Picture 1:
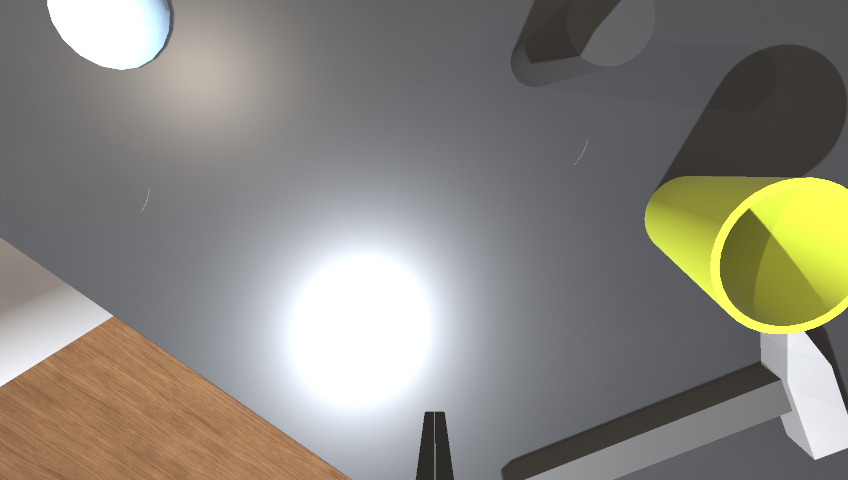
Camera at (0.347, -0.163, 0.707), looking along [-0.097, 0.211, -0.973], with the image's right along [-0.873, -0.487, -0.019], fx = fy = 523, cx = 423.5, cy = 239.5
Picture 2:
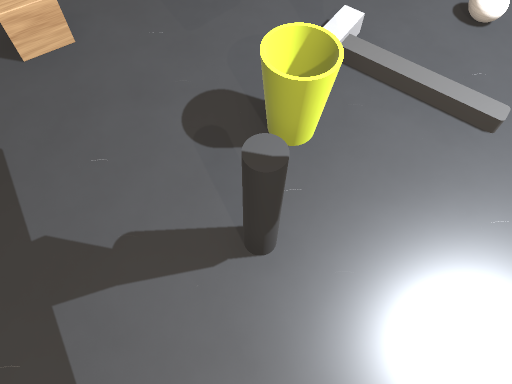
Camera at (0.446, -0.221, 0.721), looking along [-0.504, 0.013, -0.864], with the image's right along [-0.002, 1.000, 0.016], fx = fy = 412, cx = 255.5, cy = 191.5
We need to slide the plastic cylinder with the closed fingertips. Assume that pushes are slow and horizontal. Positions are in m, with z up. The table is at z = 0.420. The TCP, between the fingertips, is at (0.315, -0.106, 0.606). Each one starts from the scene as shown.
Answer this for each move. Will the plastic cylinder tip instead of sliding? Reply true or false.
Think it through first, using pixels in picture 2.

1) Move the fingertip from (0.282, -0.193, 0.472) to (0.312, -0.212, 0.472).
Center of mass: (262, 204)
Path: (289, 169) to (264, 206)
The push is 0.052 m up, and the edge of the base is 0.013 m past the center of mass.
Tipping takes table friction over about 0.2, and most tables have more.
Answer: true

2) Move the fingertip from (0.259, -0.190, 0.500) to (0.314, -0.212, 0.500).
Center of mass: (262, 204)
Path: (296, 120) to (264, 188)
The push is 0.080 m up, and the edge of the base is 0.013 m past the center of mass.
Tipping takes table friction over about 0.2, and most tables have more.
Answer: true
